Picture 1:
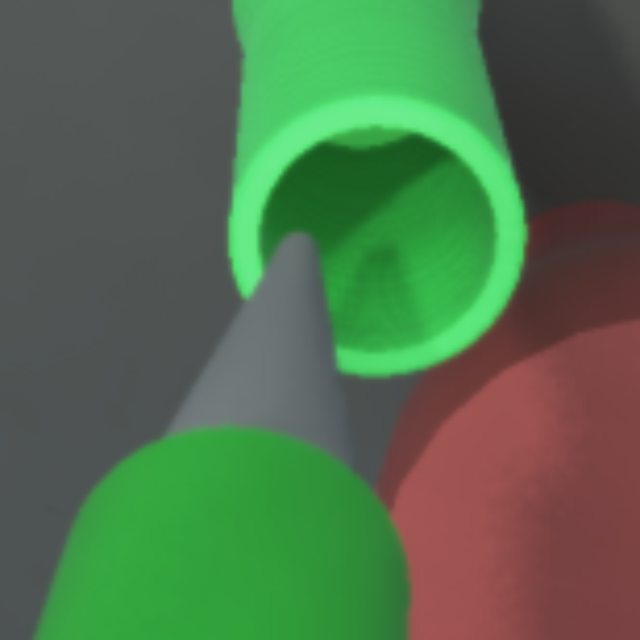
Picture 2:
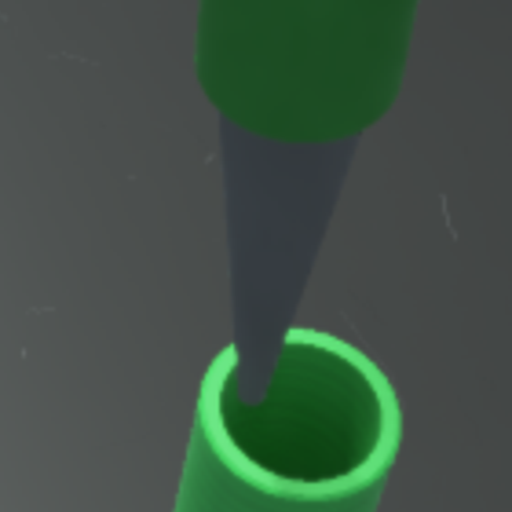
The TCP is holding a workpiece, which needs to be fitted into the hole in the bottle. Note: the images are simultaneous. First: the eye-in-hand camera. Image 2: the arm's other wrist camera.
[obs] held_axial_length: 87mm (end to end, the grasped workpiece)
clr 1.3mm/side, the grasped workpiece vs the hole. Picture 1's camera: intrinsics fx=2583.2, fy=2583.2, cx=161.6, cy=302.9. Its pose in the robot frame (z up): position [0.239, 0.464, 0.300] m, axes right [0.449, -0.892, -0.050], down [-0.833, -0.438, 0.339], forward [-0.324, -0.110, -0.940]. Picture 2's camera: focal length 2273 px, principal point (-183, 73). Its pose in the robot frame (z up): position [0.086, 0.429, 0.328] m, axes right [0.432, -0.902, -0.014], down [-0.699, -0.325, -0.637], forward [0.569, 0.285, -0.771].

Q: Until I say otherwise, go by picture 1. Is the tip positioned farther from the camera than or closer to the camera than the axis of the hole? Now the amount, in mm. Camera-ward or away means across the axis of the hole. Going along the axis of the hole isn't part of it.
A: closer, 0.5 mm
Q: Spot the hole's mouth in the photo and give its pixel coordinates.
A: (377, 240)
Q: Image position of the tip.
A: (298, 251)
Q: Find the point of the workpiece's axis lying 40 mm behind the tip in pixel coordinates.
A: (245, 536)
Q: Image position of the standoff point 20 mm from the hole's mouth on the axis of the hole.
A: (387, 361)
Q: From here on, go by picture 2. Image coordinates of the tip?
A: (251, 393)
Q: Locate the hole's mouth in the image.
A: (300, 410)
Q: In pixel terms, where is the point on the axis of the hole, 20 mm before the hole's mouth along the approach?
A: (337, 282)
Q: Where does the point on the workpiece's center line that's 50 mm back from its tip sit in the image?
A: (304, 19)
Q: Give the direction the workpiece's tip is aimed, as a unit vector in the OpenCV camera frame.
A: [0.07, 0.64, 0.77]
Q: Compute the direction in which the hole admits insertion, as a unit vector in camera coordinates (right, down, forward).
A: [0.01, 0.64, 0.77]
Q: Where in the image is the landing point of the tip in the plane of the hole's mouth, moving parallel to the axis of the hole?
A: (247, 409)
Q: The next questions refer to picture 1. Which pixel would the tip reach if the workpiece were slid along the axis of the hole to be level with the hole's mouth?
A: (298, 236)
